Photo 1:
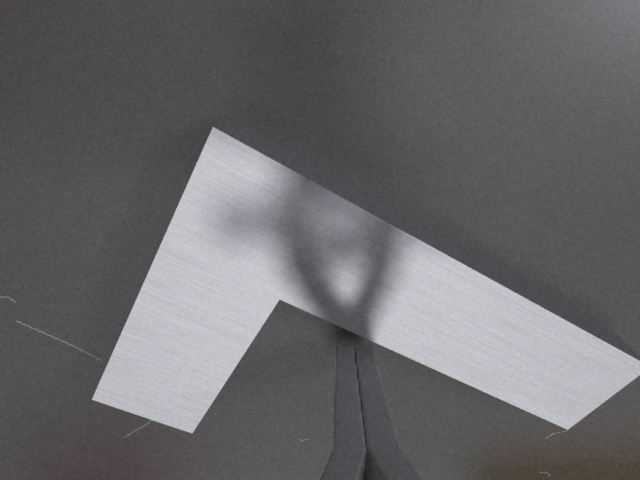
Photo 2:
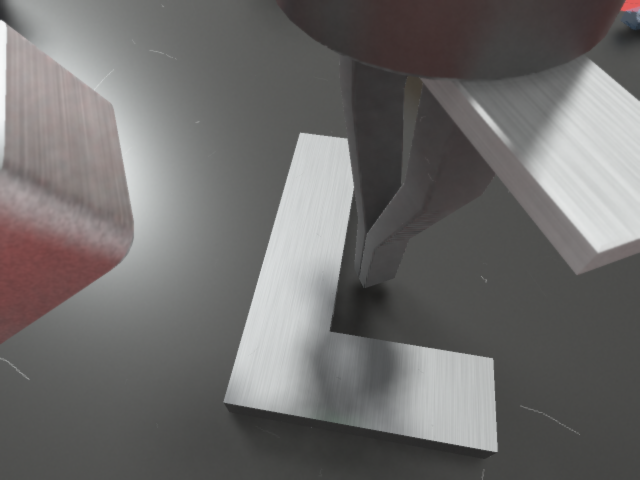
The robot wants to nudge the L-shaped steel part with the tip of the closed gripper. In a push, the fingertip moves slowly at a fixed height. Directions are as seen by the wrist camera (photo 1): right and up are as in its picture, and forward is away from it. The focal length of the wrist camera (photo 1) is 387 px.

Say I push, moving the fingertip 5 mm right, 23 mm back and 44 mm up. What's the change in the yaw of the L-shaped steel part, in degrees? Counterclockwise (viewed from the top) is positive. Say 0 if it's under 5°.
28
